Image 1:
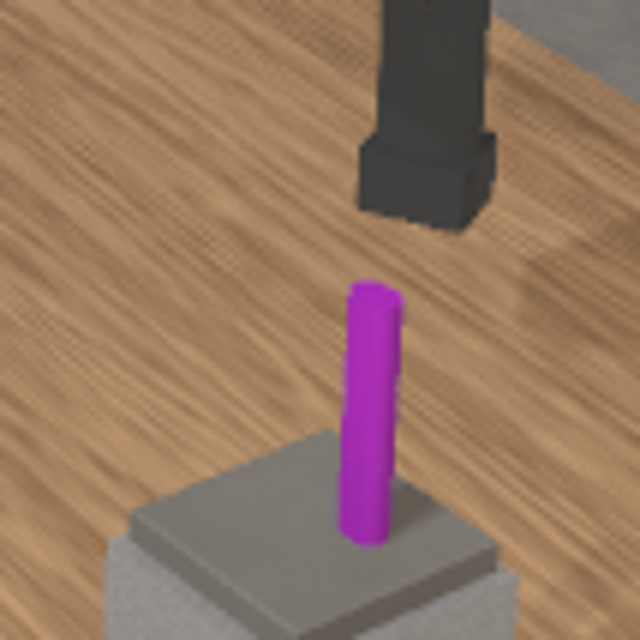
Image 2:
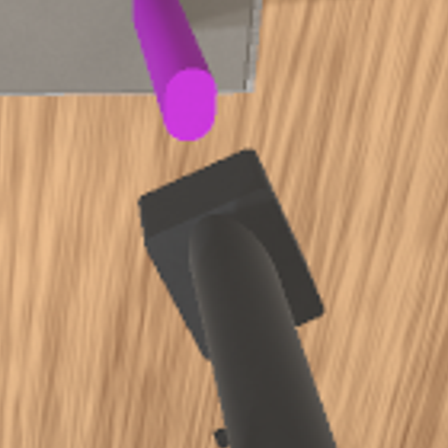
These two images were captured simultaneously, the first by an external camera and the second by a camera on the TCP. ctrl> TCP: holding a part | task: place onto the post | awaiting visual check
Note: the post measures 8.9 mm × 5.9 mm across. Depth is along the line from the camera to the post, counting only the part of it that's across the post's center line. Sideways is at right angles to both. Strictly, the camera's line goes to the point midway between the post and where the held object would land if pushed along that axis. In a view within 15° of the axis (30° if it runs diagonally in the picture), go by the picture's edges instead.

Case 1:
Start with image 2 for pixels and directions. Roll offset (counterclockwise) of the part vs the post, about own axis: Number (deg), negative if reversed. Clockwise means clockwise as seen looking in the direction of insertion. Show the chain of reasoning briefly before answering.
Across its leading end, its midline runs from [166, 257] to [281, 207]
Matched to the post, that would run from [160, 232] to [285, 232]
So it's rolled about 27° counterclockwise
=> 27

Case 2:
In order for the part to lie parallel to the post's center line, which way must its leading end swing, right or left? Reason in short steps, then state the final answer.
Leading end at [223, 232]
30 mm back along its center line: [271, 402]
If it were straight, that would be at [280, 398]
The difference has a component of 10.4 px left
At about 12.19 px/mm, that's 10.4 / 12.19 = 0.9 mm
Its tail end leans asin(0.9 / 30) = 2° that way, so its leading end points right
=> Left

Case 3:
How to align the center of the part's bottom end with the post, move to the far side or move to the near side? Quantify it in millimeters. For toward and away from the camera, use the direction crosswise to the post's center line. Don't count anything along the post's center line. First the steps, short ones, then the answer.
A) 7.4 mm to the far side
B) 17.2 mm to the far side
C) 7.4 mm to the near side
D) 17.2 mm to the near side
Image 2: leading end at [223, 232], post at [190, 105]
Image 1: leading end at [425, 201], post at [376, 294]
Let g be the gap along the axis, d the offset away from image 2's camera, and s the offset to the right in image 2
s ≈ -1.3 mm
In image 2 it looks 13.7 mm out along the axis: 0.39 g + 0.92 d + 0.01 s = 13.7
In image 1 it looks 13.1 mm out along the axis: 0.87 g - 0.22 d + 0.45 s = 13.1
Solving: g = 17.6 mm, d = 7.4 mm
=> C
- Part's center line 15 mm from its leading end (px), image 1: [430, 106]
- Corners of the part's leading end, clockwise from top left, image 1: [389, 168], [496, 193], [462, 236], [354, 210]
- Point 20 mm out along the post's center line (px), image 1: [383, 169]
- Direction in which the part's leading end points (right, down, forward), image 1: [-0.01, 0.88, 0.47]
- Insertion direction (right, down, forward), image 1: [-0.03, 0.89, 0.45]
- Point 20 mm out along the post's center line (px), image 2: [217, 178]
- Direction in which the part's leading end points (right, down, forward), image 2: [0.00, -0.51, 0.86]
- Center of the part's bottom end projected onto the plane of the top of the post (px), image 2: [199, 164]
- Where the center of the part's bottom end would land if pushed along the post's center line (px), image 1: [418, 312]

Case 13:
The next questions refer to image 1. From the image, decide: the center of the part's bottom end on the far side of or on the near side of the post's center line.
Near side
